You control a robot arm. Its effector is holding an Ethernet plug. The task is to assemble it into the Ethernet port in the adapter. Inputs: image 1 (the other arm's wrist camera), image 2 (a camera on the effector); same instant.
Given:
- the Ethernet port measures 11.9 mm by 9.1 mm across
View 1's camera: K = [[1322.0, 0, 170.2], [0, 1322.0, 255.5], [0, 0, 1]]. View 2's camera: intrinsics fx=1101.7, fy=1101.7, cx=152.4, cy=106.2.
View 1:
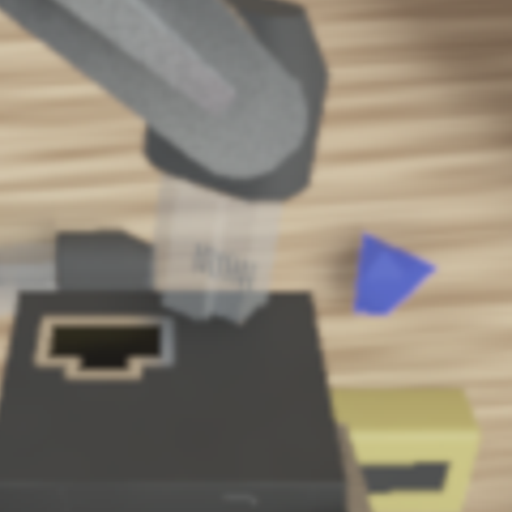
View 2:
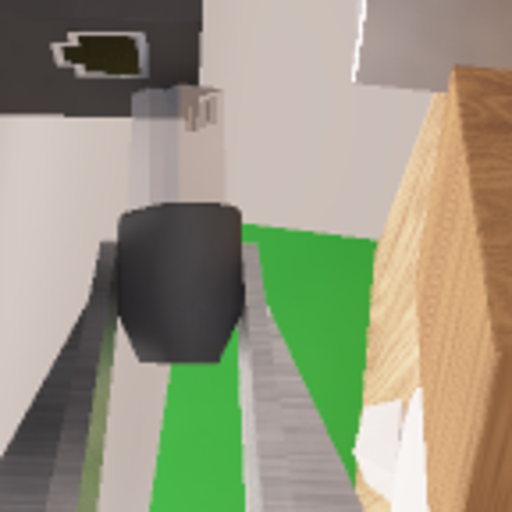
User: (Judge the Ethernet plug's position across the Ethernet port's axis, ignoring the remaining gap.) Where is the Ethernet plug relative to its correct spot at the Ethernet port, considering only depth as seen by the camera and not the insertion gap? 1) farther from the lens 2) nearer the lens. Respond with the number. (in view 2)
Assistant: 1

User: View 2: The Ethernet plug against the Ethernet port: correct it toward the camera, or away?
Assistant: toward the camera

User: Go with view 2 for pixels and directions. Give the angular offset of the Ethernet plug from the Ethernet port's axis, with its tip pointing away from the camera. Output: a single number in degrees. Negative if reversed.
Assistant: -6.4

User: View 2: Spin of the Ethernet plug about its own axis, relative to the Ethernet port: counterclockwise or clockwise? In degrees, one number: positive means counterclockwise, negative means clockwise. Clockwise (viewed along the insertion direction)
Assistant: -30.7

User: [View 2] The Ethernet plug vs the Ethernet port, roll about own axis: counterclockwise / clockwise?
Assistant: clockwise
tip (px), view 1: (206, 295)
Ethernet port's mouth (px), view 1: (105, 341)
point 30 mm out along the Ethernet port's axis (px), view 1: (98, 73)
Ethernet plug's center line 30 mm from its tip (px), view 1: (244, 34)
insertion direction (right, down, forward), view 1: [0.00, 0.88, 0.48]
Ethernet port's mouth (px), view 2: (109, 55)
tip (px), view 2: (177, 95)
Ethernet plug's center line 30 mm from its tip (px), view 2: (178, 333)
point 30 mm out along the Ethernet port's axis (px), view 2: (97, 306)
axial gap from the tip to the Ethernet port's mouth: 0.9 mm
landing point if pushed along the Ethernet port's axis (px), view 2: (178, 89)
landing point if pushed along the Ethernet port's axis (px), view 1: (206, 301)
